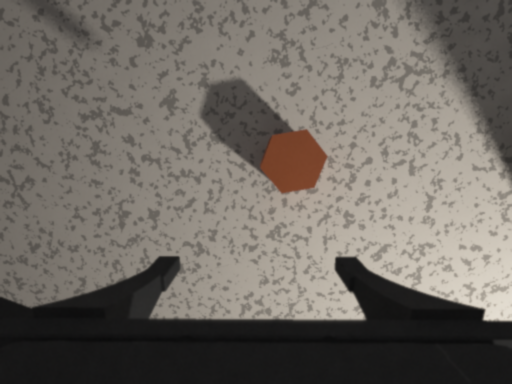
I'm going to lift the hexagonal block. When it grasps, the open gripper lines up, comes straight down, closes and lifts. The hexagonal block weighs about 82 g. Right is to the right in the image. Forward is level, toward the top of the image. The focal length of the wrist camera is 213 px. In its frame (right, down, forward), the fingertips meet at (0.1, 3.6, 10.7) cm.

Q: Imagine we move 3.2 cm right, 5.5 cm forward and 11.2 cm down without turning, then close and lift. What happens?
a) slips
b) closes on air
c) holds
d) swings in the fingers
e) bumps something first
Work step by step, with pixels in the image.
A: Open fingertips: (250, 152) and (329, 152)
Their height above the table: 1.2 cm
Way in: clear.
The fingers overlap it by 3.2 cm from their tips.
Width at the pads: 5.1 cm
Once gripped, the pads press on it about 10° from head-on.
Weight: about 82 g
Center of mass: (289, 161), 0.9 cm horizontally from the middle of where it's gripped
The pads can hold that.
Answer: c

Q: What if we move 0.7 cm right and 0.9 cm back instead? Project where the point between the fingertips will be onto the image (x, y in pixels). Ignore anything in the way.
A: (271, 278)

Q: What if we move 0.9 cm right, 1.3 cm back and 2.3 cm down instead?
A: (271, 262)

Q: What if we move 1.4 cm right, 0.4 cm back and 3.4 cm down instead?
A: (278, 242)

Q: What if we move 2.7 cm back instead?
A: (257, 311)

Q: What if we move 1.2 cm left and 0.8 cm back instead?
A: (233, 277)

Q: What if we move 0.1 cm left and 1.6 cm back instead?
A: (255, 291)

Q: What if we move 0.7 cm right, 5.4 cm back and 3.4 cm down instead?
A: (267, 309)

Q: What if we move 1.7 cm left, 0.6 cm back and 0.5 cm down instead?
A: (225, 267)
